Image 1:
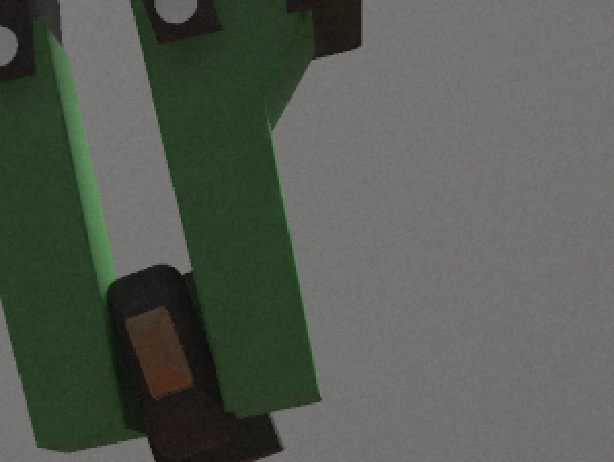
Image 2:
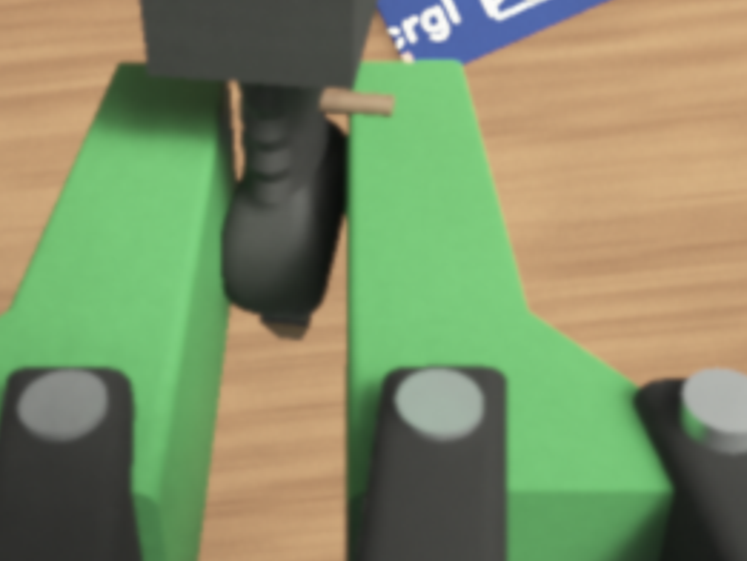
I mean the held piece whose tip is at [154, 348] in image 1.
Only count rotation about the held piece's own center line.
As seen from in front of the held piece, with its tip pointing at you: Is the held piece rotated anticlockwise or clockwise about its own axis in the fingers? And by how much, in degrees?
Anticlockwise, 8 degrees

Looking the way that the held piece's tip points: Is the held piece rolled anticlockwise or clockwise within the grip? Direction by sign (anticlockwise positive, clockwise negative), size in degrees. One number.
-8
